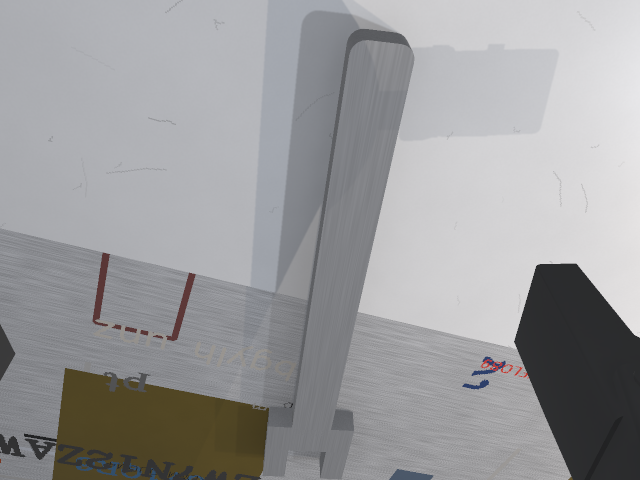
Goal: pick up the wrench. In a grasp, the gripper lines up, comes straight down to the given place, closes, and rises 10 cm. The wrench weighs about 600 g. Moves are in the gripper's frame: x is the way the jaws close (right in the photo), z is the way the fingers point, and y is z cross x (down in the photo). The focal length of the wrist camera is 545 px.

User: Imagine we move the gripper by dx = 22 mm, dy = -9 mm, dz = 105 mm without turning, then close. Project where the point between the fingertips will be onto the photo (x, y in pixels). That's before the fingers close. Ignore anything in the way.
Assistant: (347, 65)

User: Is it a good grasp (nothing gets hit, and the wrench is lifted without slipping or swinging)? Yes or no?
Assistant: No

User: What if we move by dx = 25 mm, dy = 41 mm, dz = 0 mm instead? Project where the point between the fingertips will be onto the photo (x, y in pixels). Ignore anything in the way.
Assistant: (385, 438)

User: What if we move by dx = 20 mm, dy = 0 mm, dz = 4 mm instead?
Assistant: (366, 294)

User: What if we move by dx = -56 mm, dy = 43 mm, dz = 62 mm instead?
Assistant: (110, 275)

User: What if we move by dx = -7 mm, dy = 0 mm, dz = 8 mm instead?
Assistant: (228, 285)

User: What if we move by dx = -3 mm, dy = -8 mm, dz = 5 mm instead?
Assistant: (245, 263)
